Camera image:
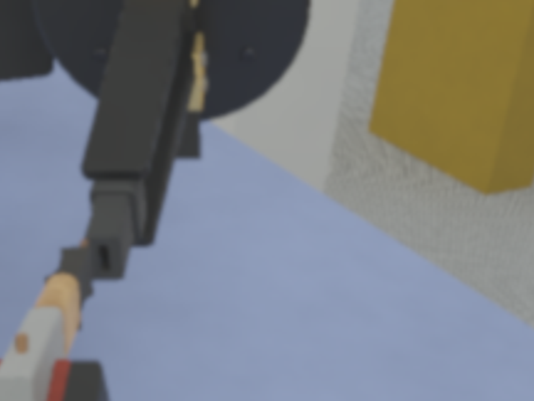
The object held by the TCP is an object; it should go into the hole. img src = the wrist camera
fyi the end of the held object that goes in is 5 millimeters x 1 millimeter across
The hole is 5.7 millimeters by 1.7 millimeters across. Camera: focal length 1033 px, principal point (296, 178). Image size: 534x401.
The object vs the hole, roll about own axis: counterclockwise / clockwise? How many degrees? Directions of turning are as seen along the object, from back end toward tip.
0°
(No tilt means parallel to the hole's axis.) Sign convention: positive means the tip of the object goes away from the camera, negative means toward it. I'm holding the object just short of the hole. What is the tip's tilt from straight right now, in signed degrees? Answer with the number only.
20
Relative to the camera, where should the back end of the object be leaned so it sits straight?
Away from the camera
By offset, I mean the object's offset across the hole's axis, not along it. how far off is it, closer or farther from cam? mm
closer, 8 mm
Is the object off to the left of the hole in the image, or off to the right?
It's off to the left.
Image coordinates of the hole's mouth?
(104, 258)
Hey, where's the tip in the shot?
(86, 250)
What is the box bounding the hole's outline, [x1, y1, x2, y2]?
[98, 245, 109, 271]
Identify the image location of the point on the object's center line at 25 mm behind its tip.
(67, 293)
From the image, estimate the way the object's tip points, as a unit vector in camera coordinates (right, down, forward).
[-0.09, -0.18, 0.98]
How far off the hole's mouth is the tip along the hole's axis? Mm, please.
10 mm
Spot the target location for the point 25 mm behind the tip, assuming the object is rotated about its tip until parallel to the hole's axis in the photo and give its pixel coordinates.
(59, 344)
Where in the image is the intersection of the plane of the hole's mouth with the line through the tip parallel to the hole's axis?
(95, 218)
